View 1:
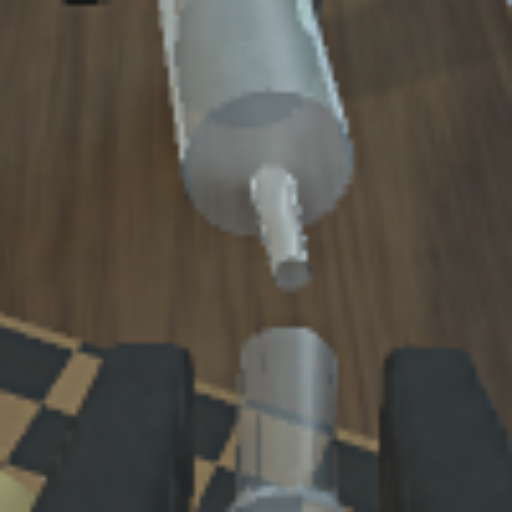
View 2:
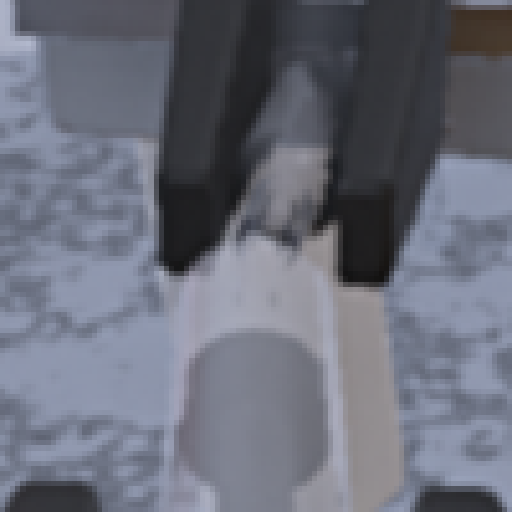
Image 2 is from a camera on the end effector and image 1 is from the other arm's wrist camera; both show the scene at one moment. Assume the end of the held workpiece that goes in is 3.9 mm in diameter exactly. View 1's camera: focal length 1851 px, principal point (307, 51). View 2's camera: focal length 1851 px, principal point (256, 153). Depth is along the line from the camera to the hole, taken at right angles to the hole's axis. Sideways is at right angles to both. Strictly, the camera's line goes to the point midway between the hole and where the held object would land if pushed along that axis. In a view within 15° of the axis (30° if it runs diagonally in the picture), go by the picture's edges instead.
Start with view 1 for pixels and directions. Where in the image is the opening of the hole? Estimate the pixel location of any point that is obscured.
(287, 361)

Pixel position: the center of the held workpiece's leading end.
(291, 274)

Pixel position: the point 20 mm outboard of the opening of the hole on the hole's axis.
(288, 208)

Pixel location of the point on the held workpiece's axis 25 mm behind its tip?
(259, 122)

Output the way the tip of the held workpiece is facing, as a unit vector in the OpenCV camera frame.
[0.13, 0.48, -0.87]

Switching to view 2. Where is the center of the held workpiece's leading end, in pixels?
(256, 244)

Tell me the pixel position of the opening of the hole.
(266, 244)

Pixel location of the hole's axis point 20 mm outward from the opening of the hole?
(244, 303)

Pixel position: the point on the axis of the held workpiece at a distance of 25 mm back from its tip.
(255, 345)

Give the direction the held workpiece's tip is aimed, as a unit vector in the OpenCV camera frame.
[0.00, -0.35, 0.93]

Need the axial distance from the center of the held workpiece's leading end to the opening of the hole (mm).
8.0

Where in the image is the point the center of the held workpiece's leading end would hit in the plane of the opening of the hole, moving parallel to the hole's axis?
(264, 223)

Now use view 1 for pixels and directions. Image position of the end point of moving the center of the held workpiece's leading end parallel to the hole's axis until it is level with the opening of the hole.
(291, 338)

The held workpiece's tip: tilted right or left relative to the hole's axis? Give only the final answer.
Right

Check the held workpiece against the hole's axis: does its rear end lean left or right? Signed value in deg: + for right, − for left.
-7

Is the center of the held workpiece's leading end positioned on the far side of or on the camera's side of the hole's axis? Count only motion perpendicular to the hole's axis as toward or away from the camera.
Camera's side

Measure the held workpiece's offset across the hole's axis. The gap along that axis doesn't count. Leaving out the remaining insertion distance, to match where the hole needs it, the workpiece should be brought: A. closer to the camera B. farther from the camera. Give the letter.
B

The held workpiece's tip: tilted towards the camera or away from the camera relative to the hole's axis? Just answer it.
Towards

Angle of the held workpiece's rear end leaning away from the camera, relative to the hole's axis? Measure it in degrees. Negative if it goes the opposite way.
5

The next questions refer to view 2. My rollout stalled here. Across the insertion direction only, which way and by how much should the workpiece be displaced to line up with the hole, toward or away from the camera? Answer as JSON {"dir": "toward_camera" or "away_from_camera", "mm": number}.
{"dir": "away_from_camera", "mm": 2.3}
